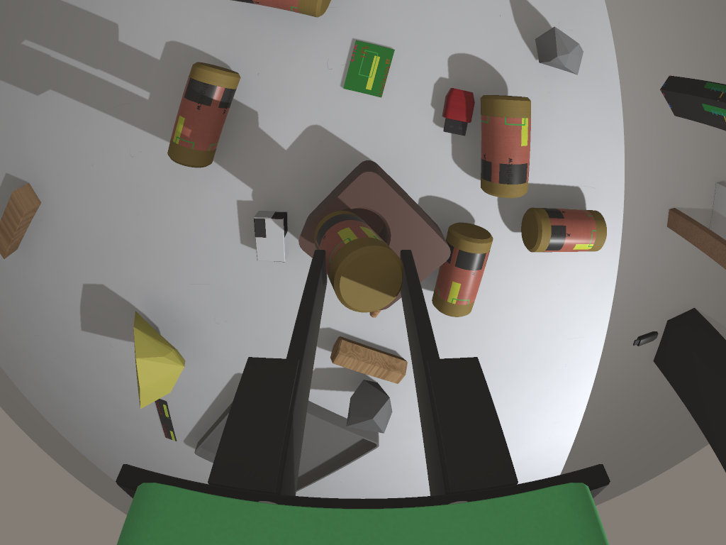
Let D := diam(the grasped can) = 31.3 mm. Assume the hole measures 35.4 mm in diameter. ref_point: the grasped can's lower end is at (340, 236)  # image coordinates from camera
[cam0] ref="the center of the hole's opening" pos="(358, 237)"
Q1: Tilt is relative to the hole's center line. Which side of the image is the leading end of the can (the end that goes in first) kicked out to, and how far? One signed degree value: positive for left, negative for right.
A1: 15°
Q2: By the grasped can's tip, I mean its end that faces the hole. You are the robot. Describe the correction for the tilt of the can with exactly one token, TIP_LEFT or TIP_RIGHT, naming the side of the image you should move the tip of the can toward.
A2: TIP_RIGHT
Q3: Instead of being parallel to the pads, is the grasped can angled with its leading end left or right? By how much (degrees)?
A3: 16° left
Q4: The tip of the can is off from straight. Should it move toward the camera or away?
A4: toward
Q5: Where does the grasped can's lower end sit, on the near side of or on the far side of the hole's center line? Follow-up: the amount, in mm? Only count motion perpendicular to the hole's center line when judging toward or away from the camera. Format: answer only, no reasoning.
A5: 2 mm to the near side
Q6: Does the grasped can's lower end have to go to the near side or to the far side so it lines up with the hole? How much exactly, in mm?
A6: 2 mm to the far side
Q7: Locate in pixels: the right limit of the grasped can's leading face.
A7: (362, 236)
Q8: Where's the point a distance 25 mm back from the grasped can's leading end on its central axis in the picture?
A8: (350, 251)
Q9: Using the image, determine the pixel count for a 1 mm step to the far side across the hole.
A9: 1.5
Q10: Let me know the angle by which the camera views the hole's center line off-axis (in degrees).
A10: 24
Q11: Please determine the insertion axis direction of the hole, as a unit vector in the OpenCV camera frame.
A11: [0.00, -0.50, 0.86]
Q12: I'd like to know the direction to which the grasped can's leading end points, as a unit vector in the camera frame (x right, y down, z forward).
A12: [-0.27, -0.41, 0.87]
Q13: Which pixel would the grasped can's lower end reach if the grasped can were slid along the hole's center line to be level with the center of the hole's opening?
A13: (341, 231)
